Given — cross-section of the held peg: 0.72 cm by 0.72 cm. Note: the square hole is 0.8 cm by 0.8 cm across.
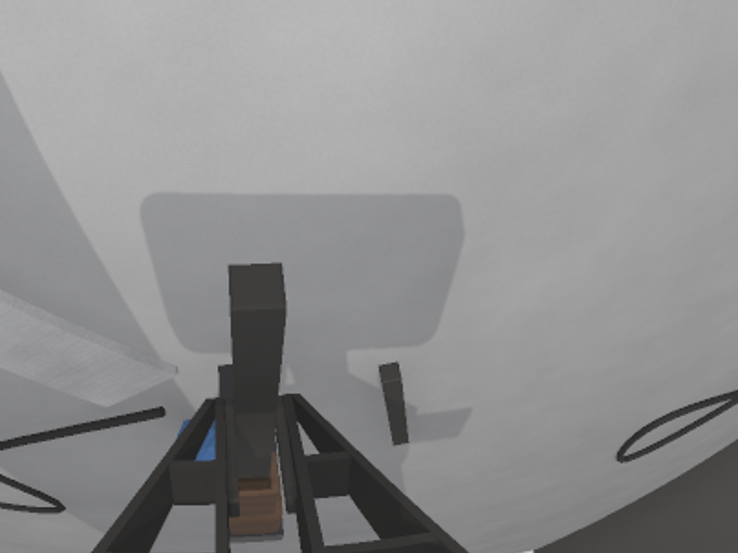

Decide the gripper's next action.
It's lined up and straight, so push it straight in.

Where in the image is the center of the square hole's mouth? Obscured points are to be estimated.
(253, 474)

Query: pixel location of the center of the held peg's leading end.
(252, 463)

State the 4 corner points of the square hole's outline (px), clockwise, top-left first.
(236, 459), (269, 458), (271, 488), (237, 490)

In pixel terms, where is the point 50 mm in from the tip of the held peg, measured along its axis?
(254, 374)

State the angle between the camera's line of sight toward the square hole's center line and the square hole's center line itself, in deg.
16 degrees

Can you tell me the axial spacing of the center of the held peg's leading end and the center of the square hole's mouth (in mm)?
8.5 mm

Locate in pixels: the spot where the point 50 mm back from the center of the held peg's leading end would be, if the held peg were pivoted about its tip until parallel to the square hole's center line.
(254, 374)

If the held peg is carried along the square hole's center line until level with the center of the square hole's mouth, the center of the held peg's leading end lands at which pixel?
(252, 473)
